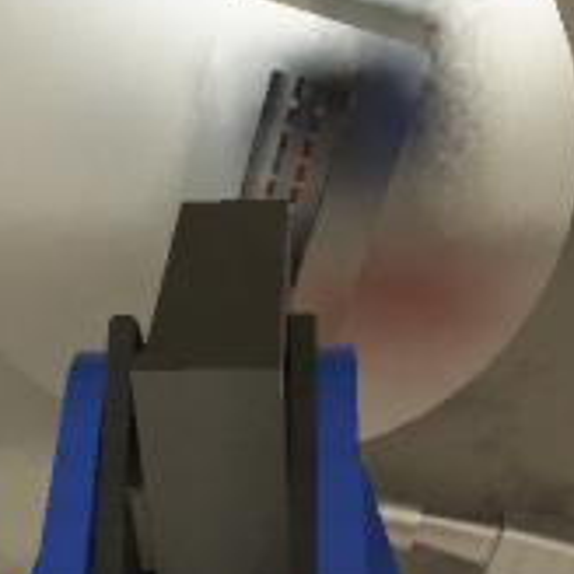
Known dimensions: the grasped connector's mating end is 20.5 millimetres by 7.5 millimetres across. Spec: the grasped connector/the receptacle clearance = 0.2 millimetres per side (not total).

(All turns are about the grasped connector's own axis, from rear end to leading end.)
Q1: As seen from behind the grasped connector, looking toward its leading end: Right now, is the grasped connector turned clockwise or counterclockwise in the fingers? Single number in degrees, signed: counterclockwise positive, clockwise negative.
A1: 0
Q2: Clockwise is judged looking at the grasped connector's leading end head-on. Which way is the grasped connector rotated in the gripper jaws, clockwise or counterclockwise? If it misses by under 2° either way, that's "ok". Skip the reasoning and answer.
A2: ok
